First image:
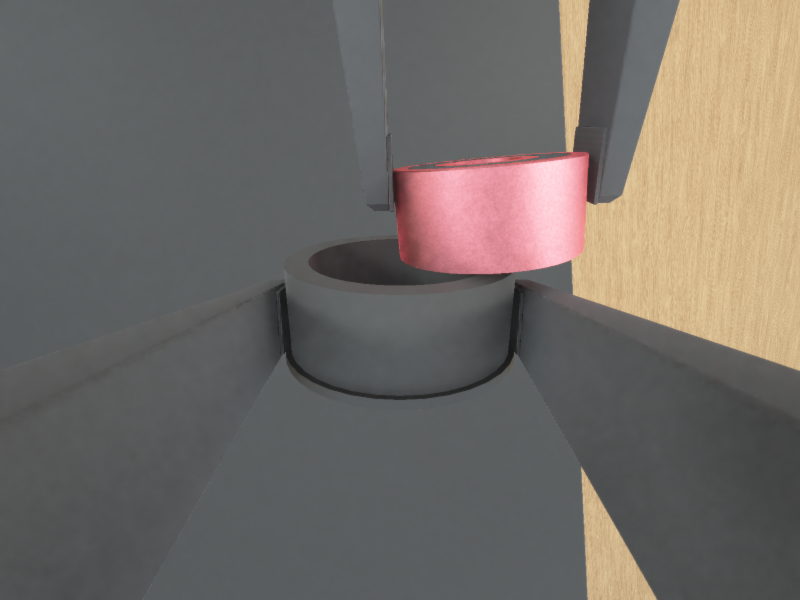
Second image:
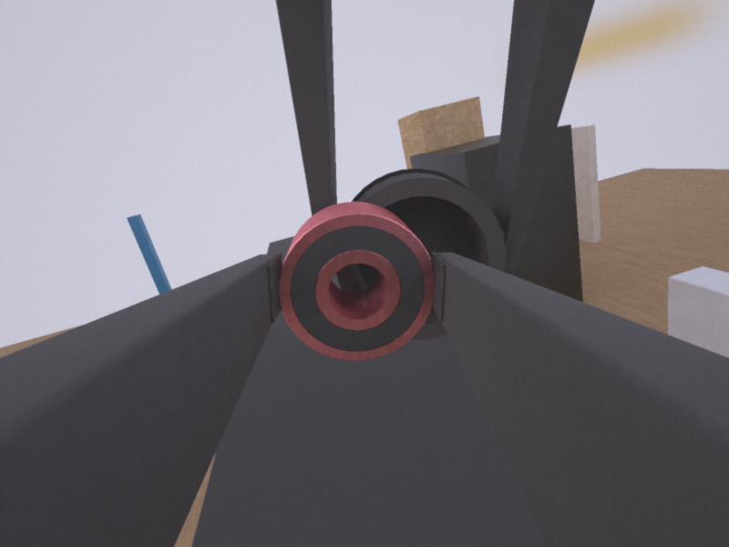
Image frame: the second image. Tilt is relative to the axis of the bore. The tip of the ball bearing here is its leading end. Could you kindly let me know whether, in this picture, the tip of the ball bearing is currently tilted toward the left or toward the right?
The tip is tilted toward the left.
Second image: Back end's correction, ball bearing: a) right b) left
b
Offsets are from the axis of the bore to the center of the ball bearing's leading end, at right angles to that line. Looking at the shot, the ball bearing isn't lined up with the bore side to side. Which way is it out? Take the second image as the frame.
Left
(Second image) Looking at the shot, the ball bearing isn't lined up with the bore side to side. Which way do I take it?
Right
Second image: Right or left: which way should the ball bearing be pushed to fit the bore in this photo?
It should be pushed to the right.
